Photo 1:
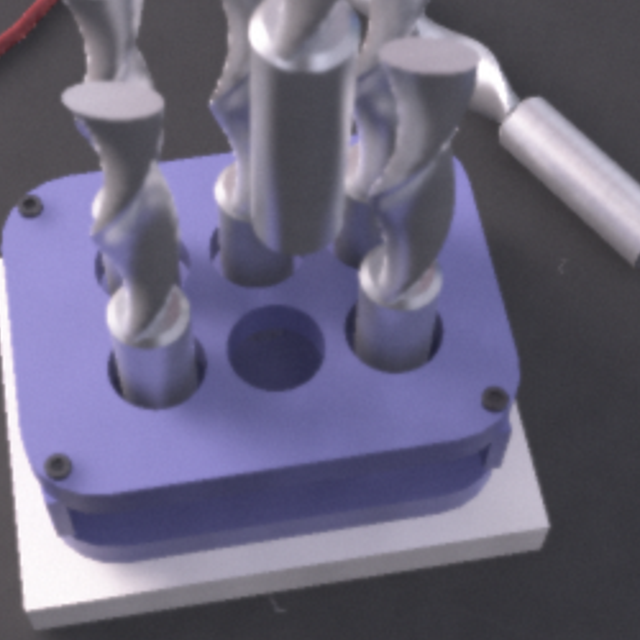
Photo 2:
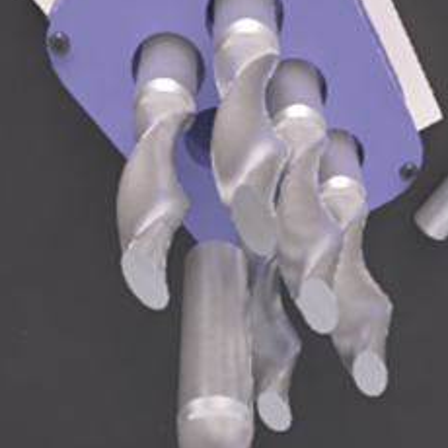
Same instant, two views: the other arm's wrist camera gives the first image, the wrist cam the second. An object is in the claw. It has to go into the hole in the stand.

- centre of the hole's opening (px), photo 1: (276, 347)
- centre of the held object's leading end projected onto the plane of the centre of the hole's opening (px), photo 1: (295, 357)
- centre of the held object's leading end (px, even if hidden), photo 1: (296, 221)
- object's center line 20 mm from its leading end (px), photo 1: (300, 132)
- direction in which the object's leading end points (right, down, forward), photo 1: [0.00, 0.47, 0.88]
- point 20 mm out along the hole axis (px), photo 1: (275, 282)

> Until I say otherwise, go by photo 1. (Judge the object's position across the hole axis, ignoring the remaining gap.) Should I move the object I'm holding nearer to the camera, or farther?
I should move it farther.

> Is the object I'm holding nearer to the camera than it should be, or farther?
It's nearer than it should be.
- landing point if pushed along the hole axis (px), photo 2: (216, 153)
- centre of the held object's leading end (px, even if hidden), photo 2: (215, 261)
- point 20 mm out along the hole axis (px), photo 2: (217, 189)
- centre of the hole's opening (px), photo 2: (218, 139)

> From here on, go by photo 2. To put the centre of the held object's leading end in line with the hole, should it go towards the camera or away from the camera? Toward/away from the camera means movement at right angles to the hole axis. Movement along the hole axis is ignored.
towards
